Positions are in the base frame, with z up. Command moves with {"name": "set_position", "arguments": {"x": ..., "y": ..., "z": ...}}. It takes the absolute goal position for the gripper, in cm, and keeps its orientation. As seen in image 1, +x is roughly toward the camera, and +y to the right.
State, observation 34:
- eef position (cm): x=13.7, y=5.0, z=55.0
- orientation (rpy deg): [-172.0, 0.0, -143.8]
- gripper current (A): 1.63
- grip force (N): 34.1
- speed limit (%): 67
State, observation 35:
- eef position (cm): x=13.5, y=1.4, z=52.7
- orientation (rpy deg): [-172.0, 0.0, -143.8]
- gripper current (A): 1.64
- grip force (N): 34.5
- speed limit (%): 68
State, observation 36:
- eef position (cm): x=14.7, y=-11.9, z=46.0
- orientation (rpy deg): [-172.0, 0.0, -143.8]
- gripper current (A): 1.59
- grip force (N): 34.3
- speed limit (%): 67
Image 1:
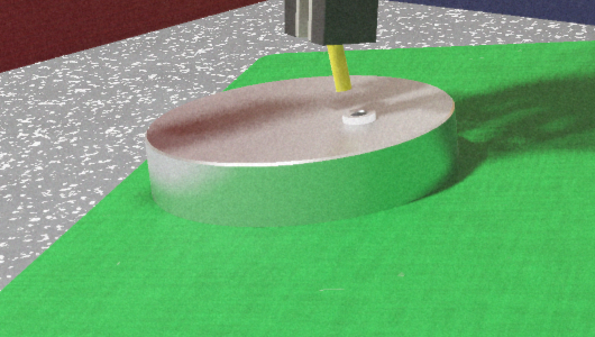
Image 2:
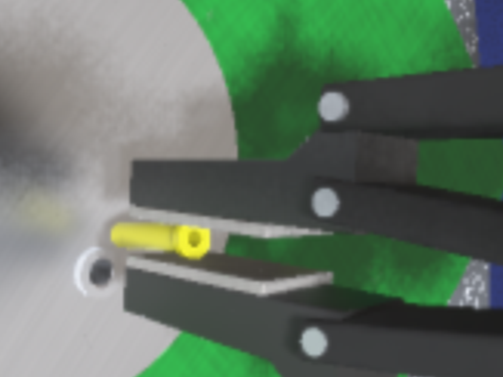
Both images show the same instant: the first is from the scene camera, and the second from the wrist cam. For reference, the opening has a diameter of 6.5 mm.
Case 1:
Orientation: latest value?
[-172.0, 0.0, -143.8]
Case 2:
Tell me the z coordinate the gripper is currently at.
46.0
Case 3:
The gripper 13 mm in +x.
{"name": "set_position", "arguments": {"x": 16.0, "y": -11.9, "z": 46.0}}
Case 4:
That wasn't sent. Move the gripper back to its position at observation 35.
{"name": "set_position", "arguments": {"x": 13.5, "y": 1.4, "z": 52.7}}
